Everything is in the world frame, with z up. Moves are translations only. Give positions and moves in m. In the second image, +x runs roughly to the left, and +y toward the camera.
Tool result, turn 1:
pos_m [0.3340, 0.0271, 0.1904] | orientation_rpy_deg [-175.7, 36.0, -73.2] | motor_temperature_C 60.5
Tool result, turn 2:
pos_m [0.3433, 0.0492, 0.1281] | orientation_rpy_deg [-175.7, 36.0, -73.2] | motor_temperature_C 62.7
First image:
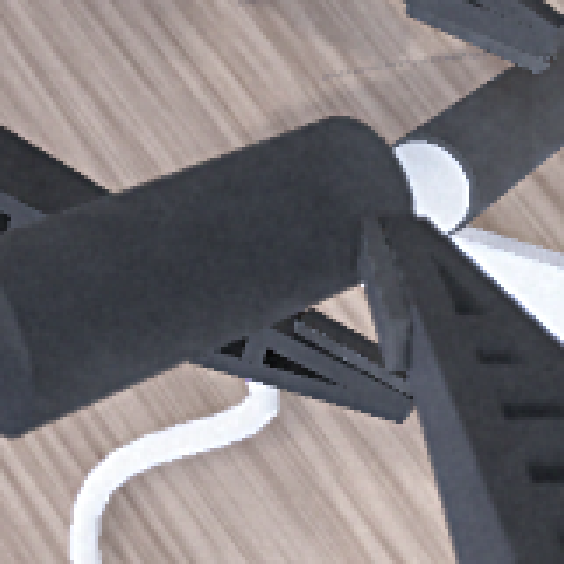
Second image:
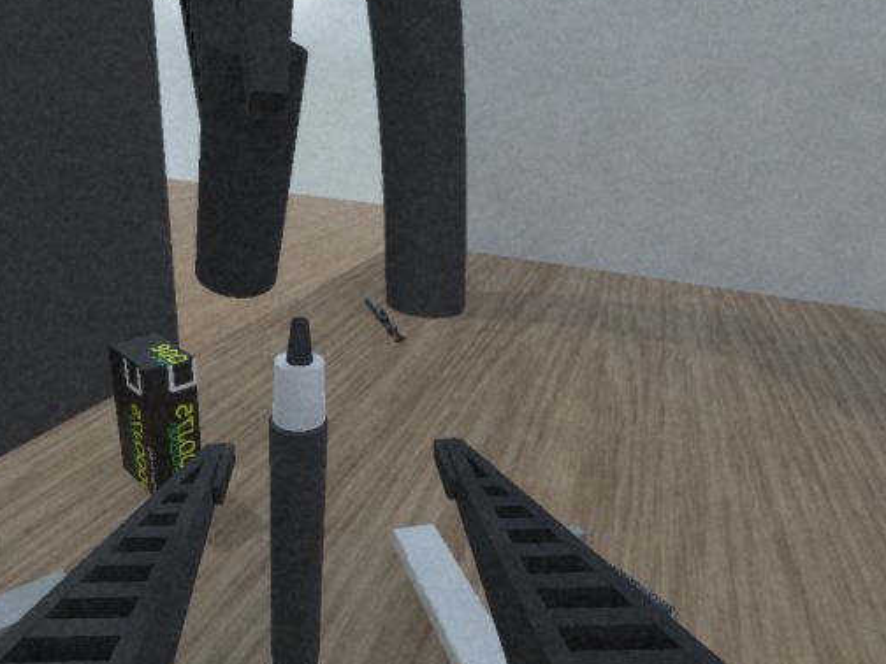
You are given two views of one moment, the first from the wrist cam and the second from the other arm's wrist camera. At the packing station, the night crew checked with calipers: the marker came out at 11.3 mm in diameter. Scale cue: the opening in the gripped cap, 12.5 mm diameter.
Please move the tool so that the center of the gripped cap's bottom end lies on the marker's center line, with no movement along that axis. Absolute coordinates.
[0.3304, 0.0527, 0.1281]
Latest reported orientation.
[-175.7, 36.0, -73.2]
